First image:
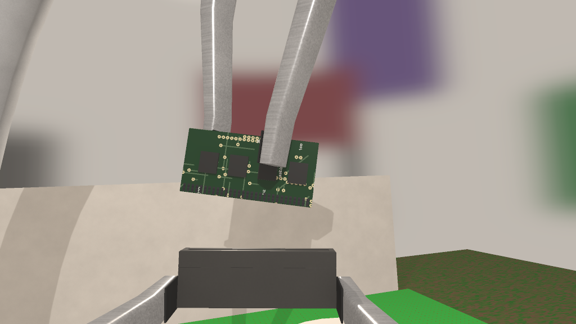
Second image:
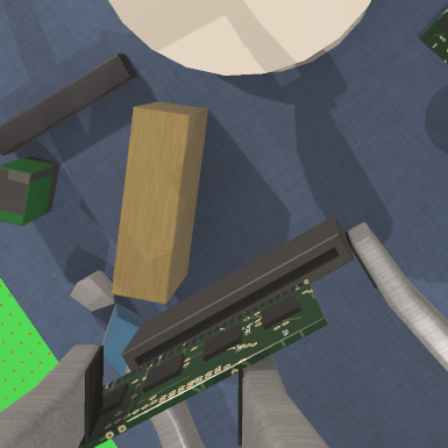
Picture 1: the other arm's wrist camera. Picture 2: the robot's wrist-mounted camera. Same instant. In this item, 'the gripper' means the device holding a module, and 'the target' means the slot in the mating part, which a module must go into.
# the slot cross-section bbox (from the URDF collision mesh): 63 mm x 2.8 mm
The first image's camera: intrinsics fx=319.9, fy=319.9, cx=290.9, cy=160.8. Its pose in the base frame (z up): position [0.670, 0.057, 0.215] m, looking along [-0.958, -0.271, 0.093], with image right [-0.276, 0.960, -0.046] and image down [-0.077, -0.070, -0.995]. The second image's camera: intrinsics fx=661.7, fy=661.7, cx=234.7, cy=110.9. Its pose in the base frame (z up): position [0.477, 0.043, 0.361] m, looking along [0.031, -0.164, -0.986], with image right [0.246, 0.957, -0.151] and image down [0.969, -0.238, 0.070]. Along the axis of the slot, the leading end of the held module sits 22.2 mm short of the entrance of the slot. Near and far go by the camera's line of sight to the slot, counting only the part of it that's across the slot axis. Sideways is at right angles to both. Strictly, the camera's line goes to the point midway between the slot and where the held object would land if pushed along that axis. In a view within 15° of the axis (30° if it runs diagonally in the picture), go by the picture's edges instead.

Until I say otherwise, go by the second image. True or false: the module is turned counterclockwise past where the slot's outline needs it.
False

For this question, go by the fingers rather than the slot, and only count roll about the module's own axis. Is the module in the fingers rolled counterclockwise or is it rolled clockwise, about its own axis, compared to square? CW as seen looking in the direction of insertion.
counterclockwise

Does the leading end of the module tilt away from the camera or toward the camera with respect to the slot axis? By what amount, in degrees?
4.7 deg away

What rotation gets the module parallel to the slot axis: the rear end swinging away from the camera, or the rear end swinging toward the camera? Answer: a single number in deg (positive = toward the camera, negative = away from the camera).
-4.7
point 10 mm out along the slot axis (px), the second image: [230, 321]
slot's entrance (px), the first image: [258, 249]
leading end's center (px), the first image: [245, 199]
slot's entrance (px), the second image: [234, 308]
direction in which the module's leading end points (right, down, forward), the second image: [0.00, 0.01, 1.00]

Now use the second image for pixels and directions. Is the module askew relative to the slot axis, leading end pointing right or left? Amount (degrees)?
4.7 deg left

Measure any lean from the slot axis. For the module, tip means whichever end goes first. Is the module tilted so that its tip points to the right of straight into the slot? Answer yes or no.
no
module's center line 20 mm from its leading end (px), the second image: [186, 376]
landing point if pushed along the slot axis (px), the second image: [206, 310]

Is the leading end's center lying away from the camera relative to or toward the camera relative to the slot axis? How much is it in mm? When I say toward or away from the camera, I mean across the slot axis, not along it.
4 mm away
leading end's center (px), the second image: [192, 342]
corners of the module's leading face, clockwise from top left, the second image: [79, 398], [303, 280], [306, 286], [82, 404]
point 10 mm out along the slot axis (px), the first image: [259, 226]
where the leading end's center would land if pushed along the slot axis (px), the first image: [244, 248]

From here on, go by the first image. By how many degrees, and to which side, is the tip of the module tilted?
6.5° to the left
